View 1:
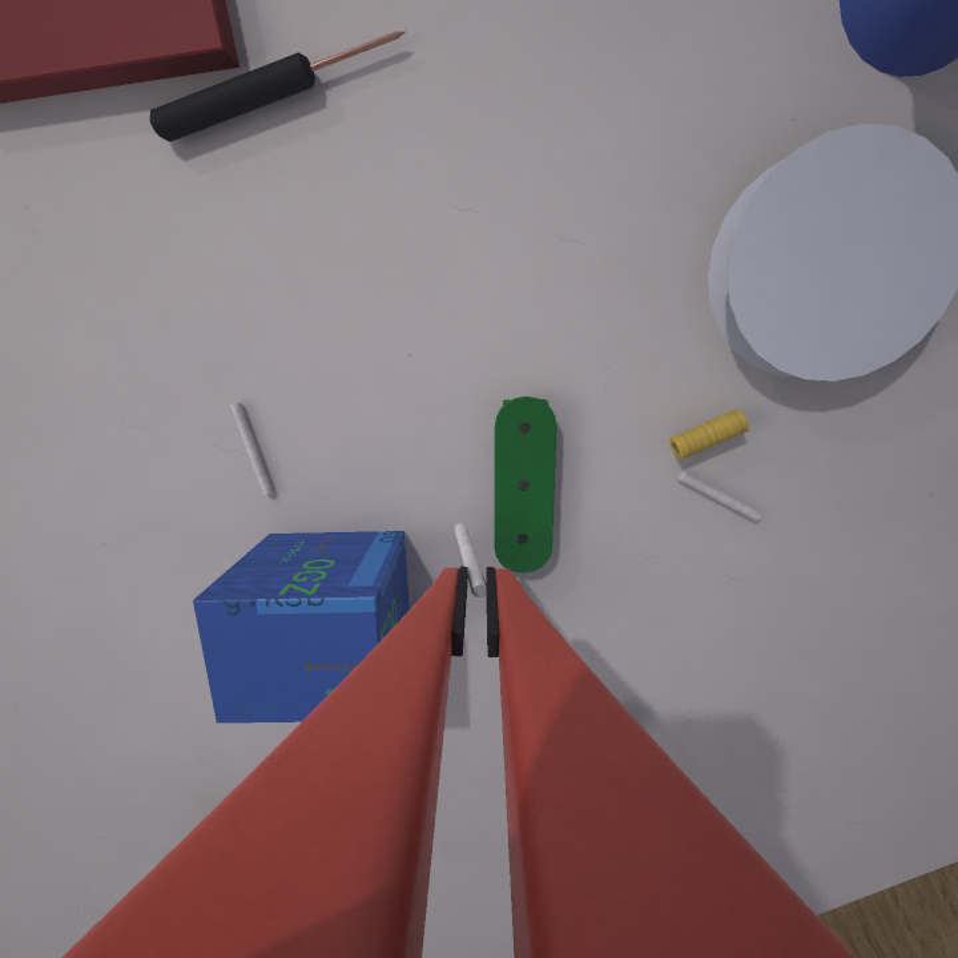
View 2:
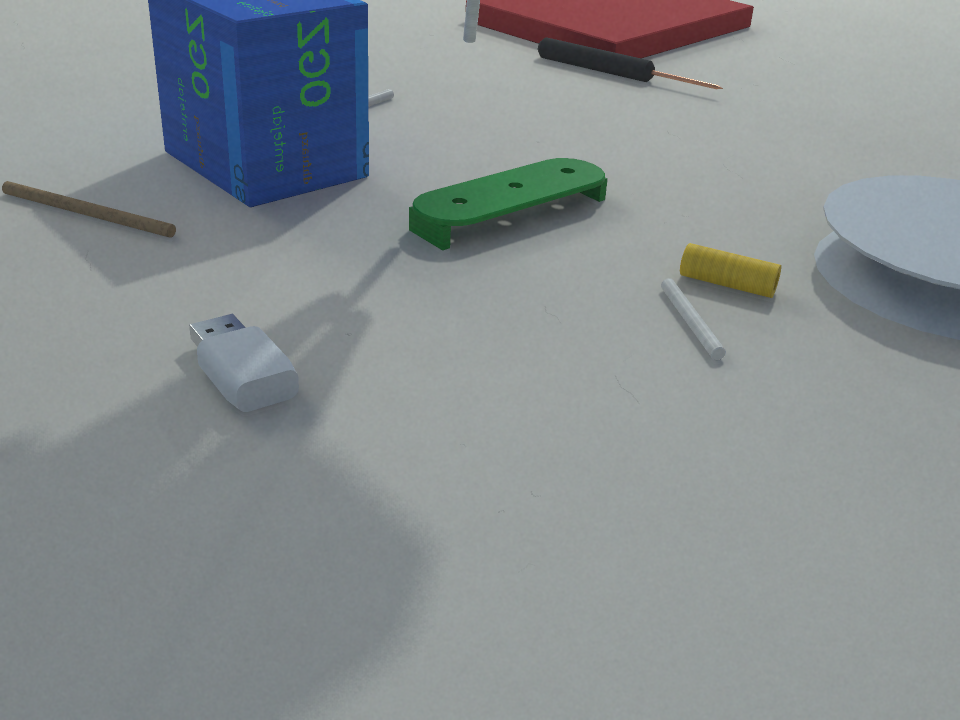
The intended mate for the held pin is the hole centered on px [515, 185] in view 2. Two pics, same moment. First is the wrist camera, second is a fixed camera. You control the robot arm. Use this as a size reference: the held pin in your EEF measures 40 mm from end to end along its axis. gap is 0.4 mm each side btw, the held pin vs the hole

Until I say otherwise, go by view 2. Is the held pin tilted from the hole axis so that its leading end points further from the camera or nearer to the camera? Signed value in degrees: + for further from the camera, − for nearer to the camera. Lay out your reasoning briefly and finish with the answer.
If it were straight, the held pin would be seen about 75° from end-on
It's seen about 65° from end-on
Its rear end leans 75 - 65 = 10° nearer to the camera, so its leading end points further from the camera
Final answer: 10
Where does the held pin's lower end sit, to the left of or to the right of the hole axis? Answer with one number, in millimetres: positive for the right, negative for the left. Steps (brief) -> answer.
Leading end at (469, 40), hole at (515, 185)
Gap along the axis ≈ 42.3 mm
Pushed straight in, it lands at (464, 163)
Its miss has a component of 52.7 px to the left
Scale that way ≈ 2.96 px/mm
Offset = 52.7 / 2.96 = 17.8 mm
Final answer: -17.8
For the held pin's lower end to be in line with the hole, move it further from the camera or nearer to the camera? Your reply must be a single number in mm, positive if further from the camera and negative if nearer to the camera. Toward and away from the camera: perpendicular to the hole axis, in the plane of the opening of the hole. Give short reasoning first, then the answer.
View 2: leading end at (469, 40), hole at (515, 185)
View 1: leading end at (460, 528), hole at (523, 485)
Let g be the gap along the axis, d the offset away from view 2's camera, and s the offset to the right in view 2
s ≈ -17.8 mm
In view 2 it looks 45.2 mm out along the axis: 0.92 g + 0.38 d + 0.01 s = 45.2
In view 1 it looks 7.6 mm out along the axis: 0.28 g - 0.81 d - 0.51 s = 7.6
Solving: g = 42.5 mm, d = 16.5 mm
Final answer: -16.5
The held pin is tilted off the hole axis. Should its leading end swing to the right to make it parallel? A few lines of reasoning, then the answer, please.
Leading end at (469, 40)
10 mm back along its center line: (472, 11)
If it were straight, that would be at (470, 9)
The difference has a component of 2.1 px to the right
At about 3.14 px/mm, that's 2.1 / 3.14 = 0.7 mm
Its rear end leans asin(0.7 / 10) = 4° that way, so its leading end points to the left
Final answer: Yes
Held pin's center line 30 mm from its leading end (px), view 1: (474, 572)
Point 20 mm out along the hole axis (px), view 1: (527, 499)
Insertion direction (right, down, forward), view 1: [0.01, -0.26, 0.97]
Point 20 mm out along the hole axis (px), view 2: (519, 127)
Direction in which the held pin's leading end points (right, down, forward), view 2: [-0.11, 0.75, 0.65]
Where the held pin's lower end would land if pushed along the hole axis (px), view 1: (465, 491)
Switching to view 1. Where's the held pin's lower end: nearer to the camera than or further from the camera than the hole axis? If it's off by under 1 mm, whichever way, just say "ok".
ok
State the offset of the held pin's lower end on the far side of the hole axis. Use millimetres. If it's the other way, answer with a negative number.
0.7
